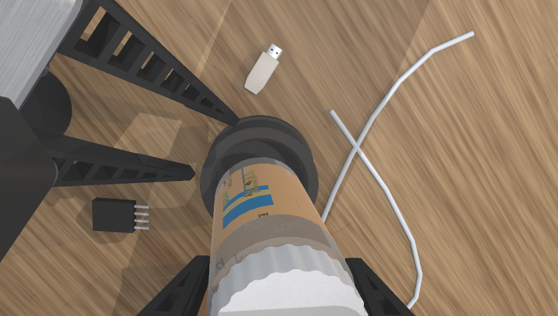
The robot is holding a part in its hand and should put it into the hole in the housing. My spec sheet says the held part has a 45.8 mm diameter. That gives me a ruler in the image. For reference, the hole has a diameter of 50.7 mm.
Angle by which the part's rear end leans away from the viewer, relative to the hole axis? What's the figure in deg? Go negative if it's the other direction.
3
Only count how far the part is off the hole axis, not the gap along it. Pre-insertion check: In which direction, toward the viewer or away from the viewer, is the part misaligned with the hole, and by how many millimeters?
Away from the viewer, 2.2 mm
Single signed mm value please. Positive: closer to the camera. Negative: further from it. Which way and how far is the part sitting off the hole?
-2.2
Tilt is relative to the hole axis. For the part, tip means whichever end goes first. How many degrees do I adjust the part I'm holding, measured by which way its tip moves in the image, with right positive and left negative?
6°
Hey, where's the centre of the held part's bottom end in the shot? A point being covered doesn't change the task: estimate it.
(259, 197)
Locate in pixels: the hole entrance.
(259, 186)
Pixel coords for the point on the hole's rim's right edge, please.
(304, 187)
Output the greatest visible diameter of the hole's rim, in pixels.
91 px
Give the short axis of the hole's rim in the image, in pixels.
86 px
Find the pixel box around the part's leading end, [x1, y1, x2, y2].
[219, 160, 298, 233]
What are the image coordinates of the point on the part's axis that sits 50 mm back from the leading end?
(271, 249)
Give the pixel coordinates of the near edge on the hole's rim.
(261, 141)
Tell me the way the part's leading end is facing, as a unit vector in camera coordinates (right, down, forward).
[-0.14, -0.29, 0.95]
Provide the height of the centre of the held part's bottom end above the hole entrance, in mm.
13.0 mm
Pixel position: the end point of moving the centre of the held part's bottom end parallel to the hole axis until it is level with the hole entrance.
(259, 189)
